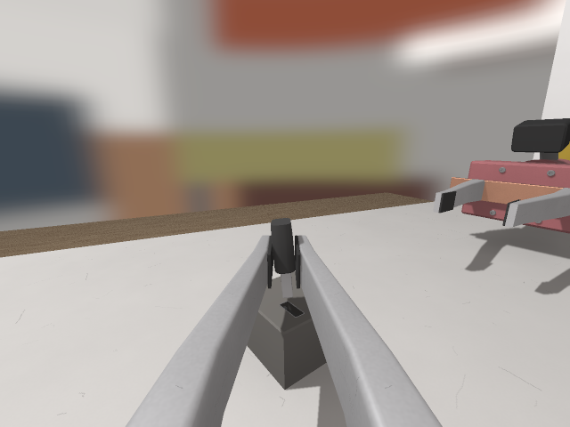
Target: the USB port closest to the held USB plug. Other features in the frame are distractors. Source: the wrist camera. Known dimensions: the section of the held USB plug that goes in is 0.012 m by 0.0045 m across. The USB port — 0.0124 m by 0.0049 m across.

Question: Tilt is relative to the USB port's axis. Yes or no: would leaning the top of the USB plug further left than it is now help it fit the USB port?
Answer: no

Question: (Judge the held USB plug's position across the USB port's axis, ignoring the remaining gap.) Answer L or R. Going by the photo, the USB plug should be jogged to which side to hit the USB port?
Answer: R

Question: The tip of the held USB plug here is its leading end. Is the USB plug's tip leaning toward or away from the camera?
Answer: It's leaning toward the camera.

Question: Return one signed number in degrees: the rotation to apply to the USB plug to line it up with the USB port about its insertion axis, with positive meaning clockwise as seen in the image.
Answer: -36

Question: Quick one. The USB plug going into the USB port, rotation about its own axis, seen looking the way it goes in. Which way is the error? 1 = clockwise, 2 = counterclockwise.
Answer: 1

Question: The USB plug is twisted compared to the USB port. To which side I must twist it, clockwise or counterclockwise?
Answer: Counterclockwise
